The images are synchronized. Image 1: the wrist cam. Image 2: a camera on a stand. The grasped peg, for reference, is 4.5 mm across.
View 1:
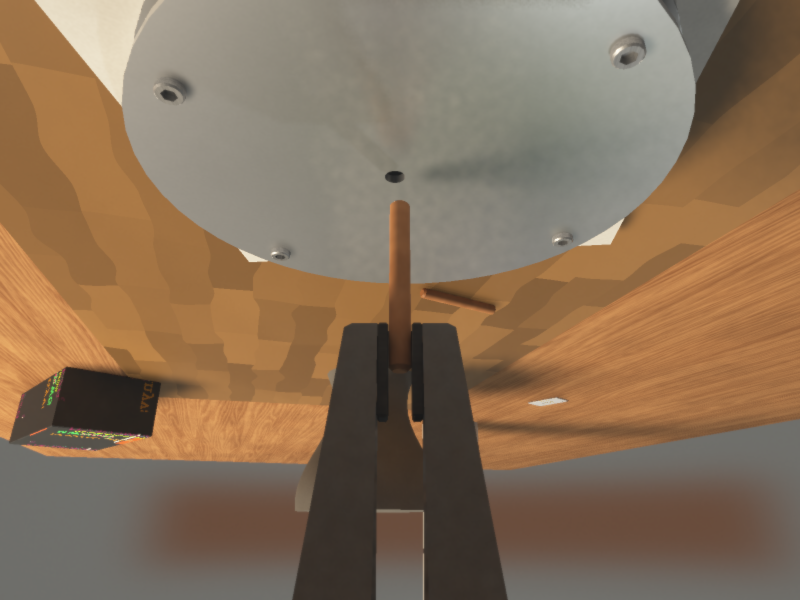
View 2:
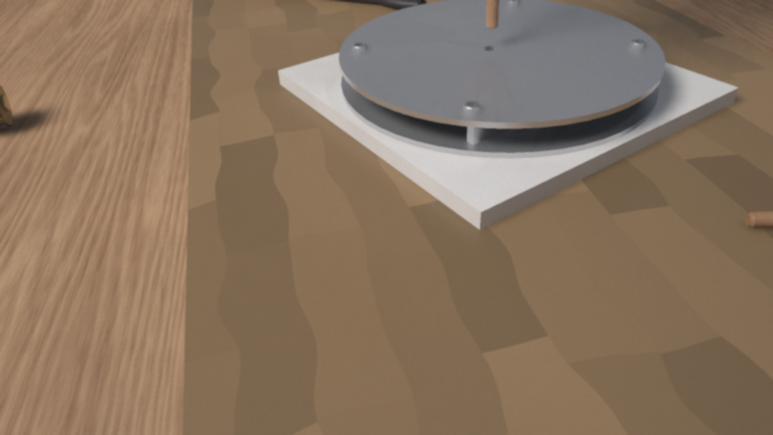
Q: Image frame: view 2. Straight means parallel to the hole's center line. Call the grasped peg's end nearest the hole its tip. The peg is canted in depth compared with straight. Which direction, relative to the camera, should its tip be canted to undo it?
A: Away from the camera

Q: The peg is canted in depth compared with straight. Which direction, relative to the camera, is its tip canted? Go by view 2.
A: Toward the camera

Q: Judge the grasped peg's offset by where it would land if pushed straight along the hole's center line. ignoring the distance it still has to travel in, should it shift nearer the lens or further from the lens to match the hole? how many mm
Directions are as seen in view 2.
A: nearer the lens, 1 mm

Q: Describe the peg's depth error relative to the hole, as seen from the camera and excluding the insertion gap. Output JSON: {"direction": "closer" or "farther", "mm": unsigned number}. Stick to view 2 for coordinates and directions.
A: {"direction": "farther", "mm": 1}

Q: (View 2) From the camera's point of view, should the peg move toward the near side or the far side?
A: Toward the near side.

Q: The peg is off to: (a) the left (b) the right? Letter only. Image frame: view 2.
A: b

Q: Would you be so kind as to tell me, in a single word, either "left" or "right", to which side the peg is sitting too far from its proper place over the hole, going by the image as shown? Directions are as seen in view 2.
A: right

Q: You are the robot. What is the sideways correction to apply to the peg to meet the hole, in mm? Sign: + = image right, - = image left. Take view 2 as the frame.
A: -1 mm

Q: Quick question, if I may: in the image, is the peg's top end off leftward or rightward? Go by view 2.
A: It is off 2° leftward.

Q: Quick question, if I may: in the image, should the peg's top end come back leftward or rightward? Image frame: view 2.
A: It should come back 2° rightward.

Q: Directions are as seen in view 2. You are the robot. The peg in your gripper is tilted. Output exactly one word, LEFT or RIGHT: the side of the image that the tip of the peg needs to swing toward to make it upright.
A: LEFT
